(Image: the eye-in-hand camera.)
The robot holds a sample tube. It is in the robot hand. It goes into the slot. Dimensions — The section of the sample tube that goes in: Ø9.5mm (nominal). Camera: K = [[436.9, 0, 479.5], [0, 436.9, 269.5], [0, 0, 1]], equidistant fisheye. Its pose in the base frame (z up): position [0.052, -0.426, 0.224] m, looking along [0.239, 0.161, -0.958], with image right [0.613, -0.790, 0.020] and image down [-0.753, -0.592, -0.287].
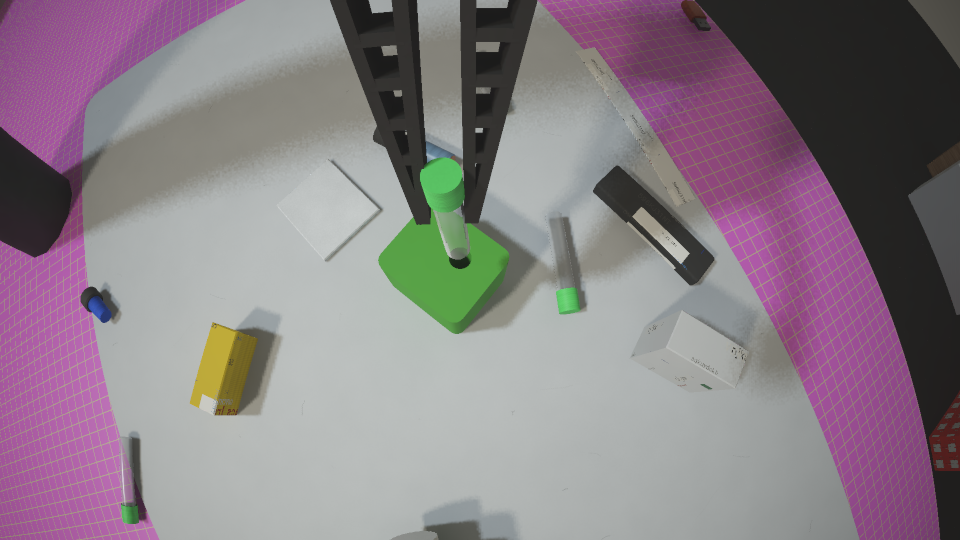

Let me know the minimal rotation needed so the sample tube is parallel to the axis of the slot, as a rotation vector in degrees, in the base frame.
[4, 1, 0]
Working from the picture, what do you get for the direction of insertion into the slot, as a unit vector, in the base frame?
[0.00, 0.00, -1.00]
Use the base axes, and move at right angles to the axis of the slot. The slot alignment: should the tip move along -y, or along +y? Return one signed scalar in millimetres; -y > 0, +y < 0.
-4.1
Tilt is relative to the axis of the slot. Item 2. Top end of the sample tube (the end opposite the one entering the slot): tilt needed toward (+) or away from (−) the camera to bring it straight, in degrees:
2°
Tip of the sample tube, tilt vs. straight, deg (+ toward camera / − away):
2°
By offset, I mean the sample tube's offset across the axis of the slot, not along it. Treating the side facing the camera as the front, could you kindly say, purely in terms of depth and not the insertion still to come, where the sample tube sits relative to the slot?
In front of it
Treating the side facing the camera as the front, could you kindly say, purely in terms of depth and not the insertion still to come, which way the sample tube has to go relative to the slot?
Toward the back
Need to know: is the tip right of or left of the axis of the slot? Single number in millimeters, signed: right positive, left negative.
-0.5
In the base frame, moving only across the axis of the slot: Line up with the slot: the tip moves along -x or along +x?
+x
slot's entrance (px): (460, 258)
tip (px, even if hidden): (458, 248)
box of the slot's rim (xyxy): [448, 247, 471, 268]
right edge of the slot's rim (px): (471, 257)
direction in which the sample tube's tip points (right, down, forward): [0.04, 0.31, 0.95]
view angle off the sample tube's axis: 22°
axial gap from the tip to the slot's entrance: 31.6 mm
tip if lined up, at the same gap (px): (458, 232)
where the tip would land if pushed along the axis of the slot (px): (460, 272)
